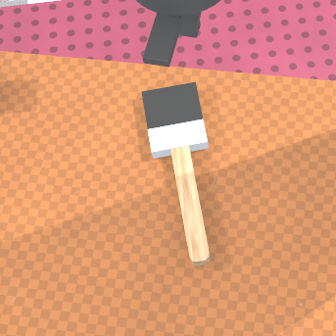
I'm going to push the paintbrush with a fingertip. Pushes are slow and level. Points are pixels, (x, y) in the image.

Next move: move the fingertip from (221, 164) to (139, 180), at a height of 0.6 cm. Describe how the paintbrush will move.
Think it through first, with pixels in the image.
In the image, it goes mostly left.
The center of mass is at (180, 150).
The push's line passes below the center of mass.
Pushing left, below the center of mass, turns it clockwise.
Answer: It slides, and turns clockwise by about 40° (seen from above).
